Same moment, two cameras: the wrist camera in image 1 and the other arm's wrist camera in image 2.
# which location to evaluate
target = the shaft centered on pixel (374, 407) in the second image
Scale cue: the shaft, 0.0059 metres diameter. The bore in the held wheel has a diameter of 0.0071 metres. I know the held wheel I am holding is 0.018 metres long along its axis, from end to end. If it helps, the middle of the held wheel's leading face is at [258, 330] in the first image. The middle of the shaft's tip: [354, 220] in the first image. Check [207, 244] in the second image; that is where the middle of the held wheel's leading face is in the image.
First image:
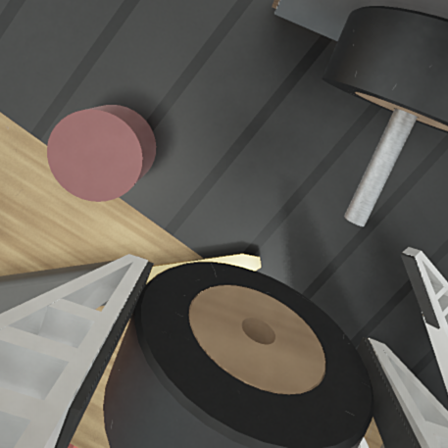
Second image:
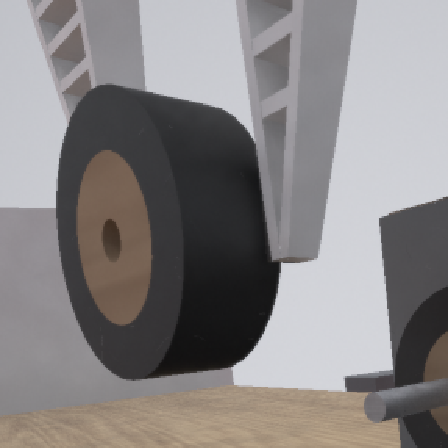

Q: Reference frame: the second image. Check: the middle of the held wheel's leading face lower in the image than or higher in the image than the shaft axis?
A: higher
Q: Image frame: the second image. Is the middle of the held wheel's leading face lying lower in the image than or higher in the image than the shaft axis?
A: higher
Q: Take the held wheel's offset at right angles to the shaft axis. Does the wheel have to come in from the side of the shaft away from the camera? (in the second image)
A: Yes
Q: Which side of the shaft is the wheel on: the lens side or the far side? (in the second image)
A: the far side
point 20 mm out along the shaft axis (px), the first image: [324, 282]
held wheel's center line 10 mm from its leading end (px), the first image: [239, 372]
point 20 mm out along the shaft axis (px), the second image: [293, 426]
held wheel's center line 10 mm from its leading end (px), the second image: [157, 242]
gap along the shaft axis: 18.3 mm
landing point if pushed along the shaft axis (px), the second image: [284, 247]
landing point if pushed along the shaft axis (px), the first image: [296, 248]
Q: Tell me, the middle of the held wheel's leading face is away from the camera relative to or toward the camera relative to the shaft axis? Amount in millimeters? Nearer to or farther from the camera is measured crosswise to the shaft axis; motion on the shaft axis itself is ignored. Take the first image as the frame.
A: 39.5 mm toward
